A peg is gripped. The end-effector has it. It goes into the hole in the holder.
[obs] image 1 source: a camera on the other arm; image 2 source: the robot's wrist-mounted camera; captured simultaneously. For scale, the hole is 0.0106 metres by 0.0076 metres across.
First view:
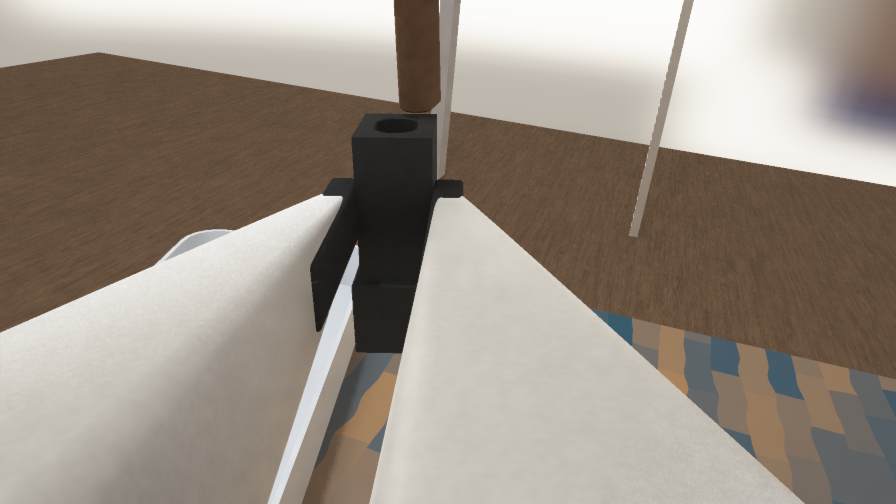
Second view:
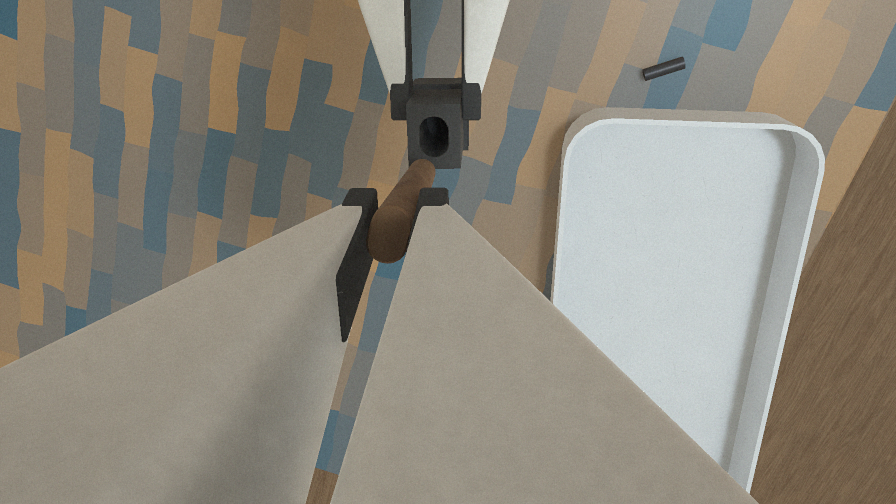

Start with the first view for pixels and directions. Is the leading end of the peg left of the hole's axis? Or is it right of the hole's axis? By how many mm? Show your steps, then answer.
Tip at (420, 104), hole at (396, 125)
Gap along the axis ≈ 1.3 mm
Pushed straight in, it lands at (420, 111)
Its miss has a component of 24.0 px right
Scale that way ≈ 5.34 px/mm
Offset = 24.0 / 5.34 = 4.5 mm
Answer: 4.5 mm right
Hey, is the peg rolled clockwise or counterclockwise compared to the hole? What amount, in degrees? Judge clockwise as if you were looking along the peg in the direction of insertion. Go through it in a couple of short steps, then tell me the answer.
Across its tip, its midline runs from (405, 103) to (435, 106)
Matched to the hole, that would run from (404, 104) to (436, 104)
So it's rolled about 18° clockwise
Answer: 18° clockwise
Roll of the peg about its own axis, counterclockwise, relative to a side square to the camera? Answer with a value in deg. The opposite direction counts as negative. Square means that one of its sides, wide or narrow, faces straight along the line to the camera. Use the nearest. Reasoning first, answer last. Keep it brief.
Across its tip, its midline runs from (405, 103) to (435, 106)
Square to the camera, that would run from (404, 105) to (436, 104)
So it's rolled about 23° clockwise
Answer: -23
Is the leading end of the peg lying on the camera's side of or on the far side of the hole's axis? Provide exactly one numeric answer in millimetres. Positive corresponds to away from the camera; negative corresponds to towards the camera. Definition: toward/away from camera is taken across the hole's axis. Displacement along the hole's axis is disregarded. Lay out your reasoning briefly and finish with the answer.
The first view: tip at (420, 104), hole at (396, 125)
The second view: tip at (420, 177), hole at (433, 137)
Let g be the gap along the axis, d the offset away from the first view's camera, and s the offset to the right in the first view
s ≈ 4.5 mm
In the first view it looks 3.8 mm out along the axis: 0.97 g + 0.25 d = 3.8
In the second view it looks 11.0 mm out along the axis: 0.21 g + 0.89 d + 0.4 s = 11.0
Solving: g = 1.3 mm, d = 10.0 mm
Answer: 10.0
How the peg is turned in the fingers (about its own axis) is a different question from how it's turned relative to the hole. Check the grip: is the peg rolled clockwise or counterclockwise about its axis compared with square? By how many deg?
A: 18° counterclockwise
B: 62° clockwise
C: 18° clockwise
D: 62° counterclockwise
C
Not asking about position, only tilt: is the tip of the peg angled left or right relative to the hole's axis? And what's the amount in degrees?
1° right
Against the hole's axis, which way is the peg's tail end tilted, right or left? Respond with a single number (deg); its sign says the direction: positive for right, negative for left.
-1
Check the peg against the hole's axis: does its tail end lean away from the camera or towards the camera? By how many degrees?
7° towards
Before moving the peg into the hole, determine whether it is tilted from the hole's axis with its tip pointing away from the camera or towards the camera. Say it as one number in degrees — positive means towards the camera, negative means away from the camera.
-7
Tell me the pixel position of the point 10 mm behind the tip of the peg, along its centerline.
(418, 52)
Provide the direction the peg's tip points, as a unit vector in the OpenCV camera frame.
[0.01, 0.84, 0.54]
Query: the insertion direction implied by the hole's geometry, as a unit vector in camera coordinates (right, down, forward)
[0.00, 0.90, 0.43]
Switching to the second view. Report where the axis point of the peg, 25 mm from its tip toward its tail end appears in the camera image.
(412, 193)
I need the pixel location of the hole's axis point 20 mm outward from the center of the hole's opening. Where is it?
(427, 155)
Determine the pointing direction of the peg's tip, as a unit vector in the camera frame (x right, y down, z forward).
[0.04, -0.25, 0.97]
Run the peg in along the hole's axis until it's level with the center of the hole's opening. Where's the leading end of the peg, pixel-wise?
(421, 176)
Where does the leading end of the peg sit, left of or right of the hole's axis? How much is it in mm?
3.4 mm left
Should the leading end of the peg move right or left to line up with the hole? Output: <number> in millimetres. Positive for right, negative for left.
3.4
